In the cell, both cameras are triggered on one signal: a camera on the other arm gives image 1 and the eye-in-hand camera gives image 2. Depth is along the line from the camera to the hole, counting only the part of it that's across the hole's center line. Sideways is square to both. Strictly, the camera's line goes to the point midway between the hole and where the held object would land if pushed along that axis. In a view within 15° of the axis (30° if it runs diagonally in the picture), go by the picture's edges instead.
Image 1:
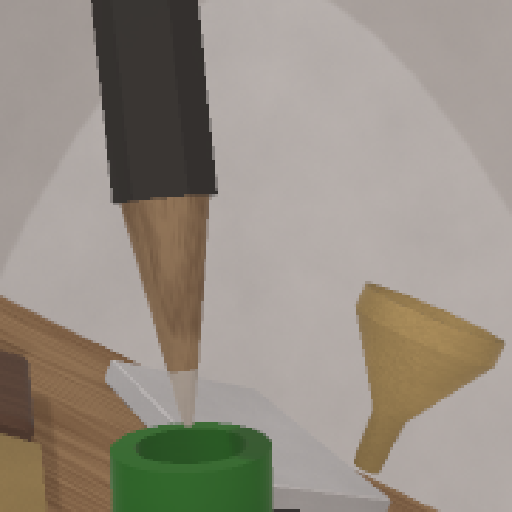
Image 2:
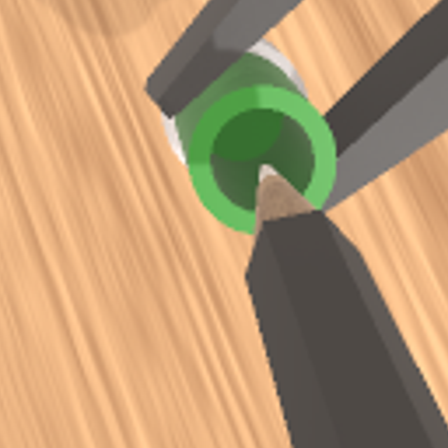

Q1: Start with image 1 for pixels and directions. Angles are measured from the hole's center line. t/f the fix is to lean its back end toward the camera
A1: true
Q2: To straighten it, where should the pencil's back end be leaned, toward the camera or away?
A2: It should be leaned toward the camera.
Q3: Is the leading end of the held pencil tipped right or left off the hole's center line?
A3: right
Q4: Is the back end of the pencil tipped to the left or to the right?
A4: left
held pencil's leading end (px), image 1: (188, 425)
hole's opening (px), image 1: (191, 445)
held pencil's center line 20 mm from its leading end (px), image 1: (169, 235)
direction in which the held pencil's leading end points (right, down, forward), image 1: [0.10, 0.99, 0.05]
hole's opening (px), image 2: (262, 160)
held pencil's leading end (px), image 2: (265, 168)
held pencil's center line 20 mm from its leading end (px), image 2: (295, 245)
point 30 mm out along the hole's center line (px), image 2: (308, 244)
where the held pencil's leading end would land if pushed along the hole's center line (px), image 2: (262, 164)
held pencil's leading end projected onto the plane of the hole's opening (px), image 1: (188, 444)
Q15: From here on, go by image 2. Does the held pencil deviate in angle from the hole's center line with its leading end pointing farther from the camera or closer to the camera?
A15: closer
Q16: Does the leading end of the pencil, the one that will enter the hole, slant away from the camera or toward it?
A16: toward
